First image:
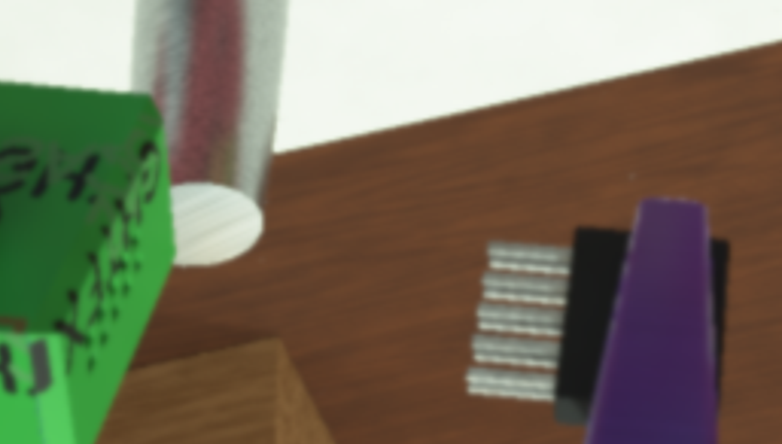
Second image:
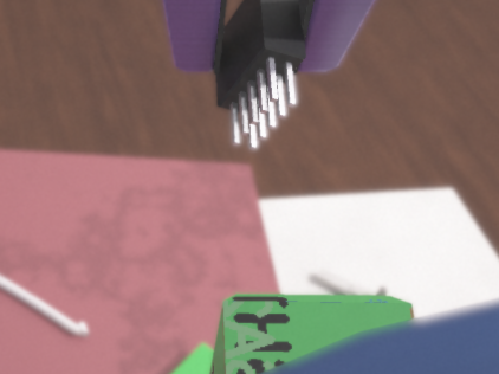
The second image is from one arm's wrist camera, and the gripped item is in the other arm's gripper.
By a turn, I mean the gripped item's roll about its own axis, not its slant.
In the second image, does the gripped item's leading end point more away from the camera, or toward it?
toward

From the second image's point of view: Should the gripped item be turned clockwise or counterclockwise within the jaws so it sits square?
counterclockwise
